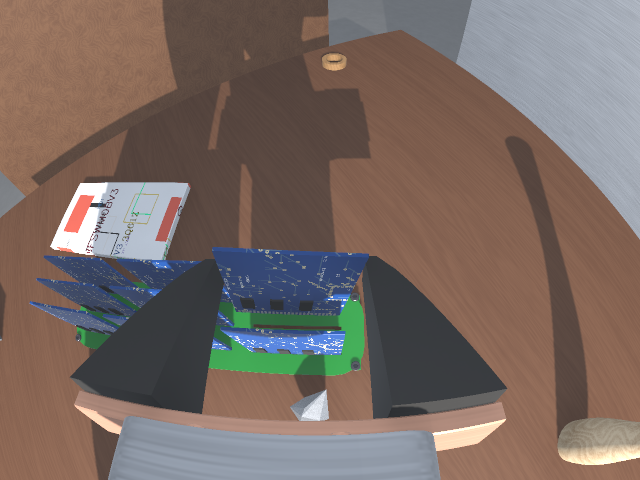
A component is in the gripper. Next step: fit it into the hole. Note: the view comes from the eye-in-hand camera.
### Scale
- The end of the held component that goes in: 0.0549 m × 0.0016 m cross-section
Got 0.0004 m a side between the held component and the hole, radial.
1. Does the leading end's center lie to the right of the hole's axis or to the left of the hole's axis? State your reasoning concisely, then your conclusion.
Leading end at (287, 313), hole at (296, 327)
Gap along the axis ≈ 31.7 mm
Pushed straight in, it lands at (294, 326)
Its miss has a component of 2.4 px to the left
Scale that way ≈ 1.61 px/mm
Offset = 2.4 / 1.61 = 1.5 mm
Answer: left
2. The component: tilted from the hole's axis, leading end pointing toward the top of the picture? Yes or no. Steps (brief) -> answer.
Leading end at (287, 313)
50 mm back along its center line: (289, 272)
If it were straight, that would be at (271, 278)
The difference has a component of 5.8 px toward the top of the picture
At about 2.4 px/mm, that's 5.8 / 2.4 = 2.4 mm
Its top leans asin(2.4 / 50) = 3° that way, so its leading end points toward the bottom of the picture
Answer: no
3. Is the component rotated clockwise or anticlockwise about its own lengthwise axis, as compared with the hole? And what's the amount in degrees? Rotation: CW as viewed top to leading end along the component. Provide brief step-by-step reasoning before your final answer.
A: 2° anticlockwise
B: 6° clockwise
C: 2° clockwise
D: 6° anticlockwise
Across its leading end, its midline runs from (237, 310) to (337, 314)
Matched to the hole, that would run from (237, 309) to (337, 315)
So it's rolled about 2° anticlockwise
Answer: A
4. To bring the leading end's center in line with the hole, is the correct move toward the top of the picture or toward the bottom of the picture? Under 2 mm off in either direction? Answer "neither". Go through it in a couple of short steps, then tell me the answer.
Leading end at (287, 313), hole at (296, 327)
Gap along the axis ≈ 31.7 mm
Pushed straight in, it lands at (294, 326)
Its miss has a component of 0.6 px toward the top of the picture
Scale that way ≈ 1.55 px/mm
Offset = 0.6 / 1.55 = 0.4 mm
Answer: neither
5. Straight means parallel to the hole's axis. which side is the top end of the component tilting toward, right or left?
right
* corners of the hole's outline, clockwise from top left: (253, 323), (341, 326), (341, 329), (252, 327)
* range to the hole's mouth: 20.1 cm
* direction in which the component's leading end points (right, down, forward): [-0.10, 0.52, 0.85]
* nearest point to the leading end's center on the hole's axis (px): (290, 313)
